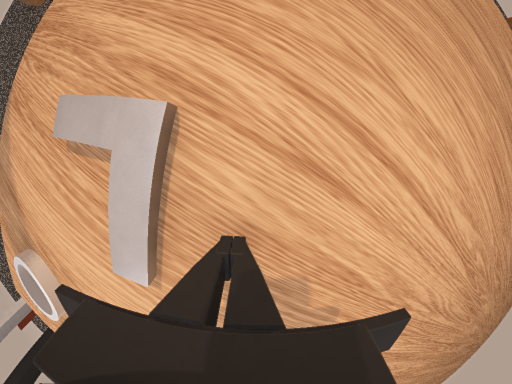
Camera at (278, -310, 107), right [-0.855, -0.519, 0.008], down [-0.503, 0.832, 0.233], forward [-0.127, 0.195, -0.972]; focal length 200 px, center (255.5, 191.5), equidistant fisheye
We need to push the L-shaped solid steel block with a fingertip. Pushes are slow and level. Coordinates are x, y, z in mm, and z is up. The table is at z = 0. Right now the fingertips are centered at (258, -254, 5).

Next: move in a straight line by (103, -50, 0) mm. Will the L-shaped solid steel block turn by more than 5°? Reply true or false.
true
